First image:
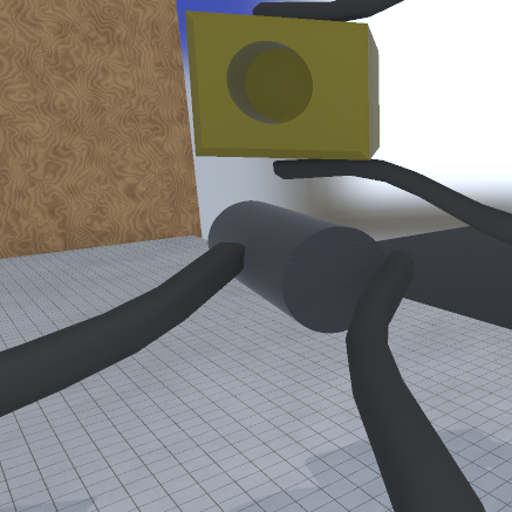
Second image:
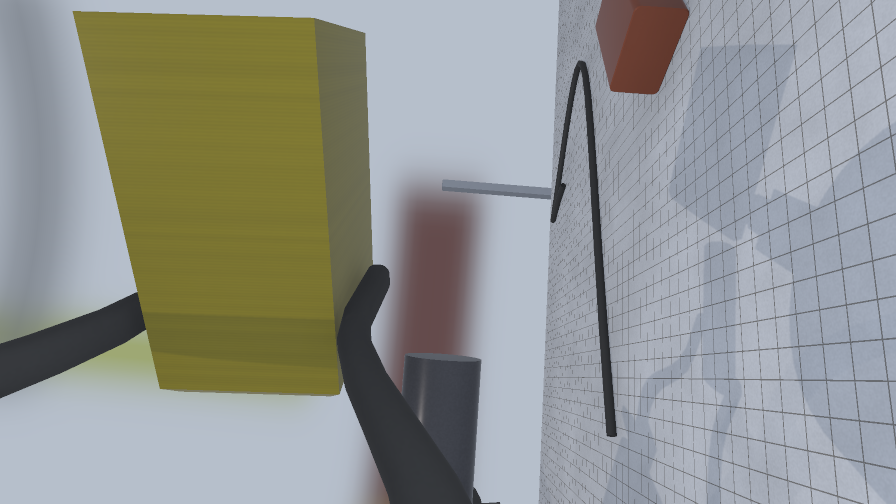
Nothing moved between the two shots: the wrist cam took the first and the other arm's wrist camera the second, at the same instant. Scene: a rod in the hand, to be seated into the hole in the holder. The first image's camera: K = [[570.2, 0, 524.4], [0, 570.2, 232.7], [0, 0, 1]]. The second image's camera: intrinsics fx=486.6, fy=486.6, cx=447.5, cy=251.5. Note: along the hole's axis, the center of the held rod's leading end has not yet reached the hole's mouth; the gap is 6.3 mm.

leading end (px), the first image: [251, 239]
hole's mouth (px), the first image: [270, 83]
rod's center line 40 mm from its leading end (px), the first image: [321, 272]
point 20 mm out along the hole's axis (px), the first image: [246, 77]
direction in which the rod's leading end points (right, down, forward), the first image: [-0.65, -0.13, 0.75]
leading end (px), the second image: [443, 356]
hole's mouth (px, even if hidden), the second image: [283, 337]
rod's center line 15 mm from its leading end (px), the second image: [438, 425]
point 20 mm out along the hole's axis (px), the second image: [292, 413]
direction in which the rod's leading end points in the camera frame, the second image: [0.07, -0.99, 0.13]
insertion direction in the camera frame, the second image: [0.03, -0.93, -0.37]
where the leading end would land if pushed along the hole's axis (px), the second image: [443, 332]
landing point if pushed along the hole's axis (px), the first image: [258, 233]
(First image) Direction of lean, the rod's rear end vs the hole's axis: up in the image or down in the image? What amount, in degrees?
up, 1°
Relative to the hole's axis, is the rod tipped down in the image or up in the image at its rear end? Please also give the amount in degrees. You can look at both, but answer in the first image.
up, 1°
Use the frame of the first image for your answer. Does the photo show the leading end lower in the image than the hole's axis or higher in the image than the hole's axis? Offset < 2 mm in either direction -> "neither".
lower
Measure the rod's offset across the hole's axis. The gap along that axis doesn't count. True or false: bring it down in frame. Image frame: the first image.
False
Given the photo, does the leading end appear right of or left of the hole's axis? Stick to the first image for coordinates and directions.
left
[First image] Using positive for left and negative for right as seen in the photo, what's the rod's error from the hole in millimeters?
+5 mm
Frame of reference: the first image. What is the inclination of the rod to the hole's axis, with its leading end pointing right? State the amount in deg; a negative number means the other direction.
-29
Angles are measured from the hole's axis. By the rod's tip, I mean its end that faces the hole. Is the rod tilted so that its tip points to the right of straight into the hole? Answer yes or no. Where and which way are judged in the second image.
yes
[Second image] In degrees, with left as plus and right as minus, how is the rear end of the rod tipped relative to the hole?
+8°
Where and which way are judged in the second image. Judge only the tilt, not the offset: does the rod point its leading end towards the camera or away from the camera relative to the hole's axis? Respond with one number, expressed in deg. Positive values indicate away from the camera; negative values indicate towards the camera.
28
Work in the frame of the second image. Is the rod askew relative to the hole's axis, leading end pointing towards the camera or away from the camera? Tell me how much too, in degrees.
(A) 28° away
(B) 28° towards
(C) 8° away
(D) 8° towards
A
